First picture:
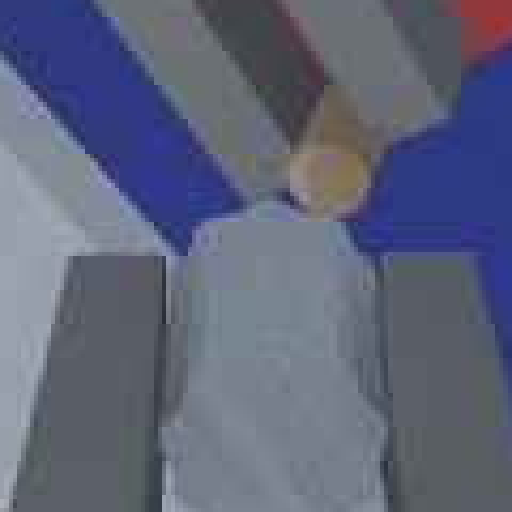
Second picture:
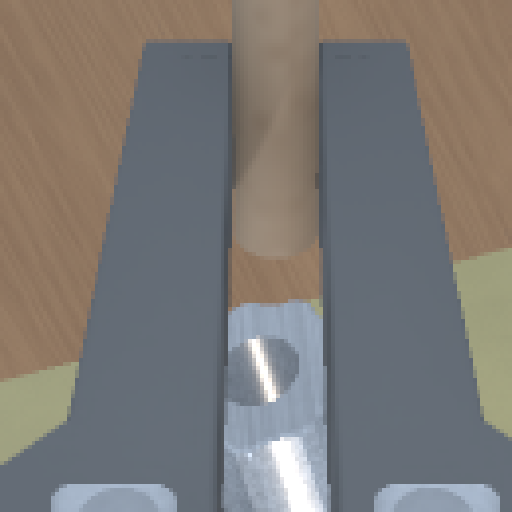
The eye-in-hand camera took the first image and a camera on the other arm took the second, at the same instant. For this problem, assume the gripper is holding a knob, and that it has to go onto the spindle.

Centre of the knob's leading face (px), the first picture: (272, 286)
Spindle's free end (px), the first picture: (328, 180)
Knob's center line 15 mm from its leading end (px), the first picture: (274, 411)
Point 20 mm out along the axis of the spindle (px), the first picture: (266, 322)
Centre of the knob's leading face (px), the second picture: (258, 370)
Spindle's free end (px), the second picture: (276, 231)
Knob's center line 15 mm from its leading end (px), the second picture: (298, 494)
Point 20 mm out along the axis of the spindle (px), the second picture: (277, 434)
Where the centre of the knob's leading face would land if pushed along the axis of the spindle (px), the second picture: (257, 228)
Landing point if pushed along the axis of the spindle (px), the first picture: (315, 191)
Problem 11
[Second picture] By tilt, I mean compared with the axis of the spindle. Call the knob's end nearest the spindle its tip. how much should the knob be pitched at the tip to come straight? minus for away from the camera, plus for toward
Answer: -8°
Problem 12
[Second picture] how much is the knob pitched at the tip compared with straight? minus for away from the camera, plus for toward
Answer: +8°
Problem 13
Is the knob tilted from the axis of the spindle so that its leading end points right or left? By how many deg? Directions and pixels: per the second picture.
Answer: Left, 13°
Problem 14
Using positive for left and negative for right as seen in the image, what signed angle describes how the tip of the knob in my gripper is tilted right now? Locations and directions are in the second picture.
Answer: 13°
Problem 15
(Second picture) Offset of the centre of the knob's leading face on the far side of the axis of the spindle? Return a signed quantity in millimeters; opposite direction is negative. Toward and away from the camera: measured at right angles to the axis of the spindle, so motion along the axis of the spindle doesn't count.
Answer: 0.5
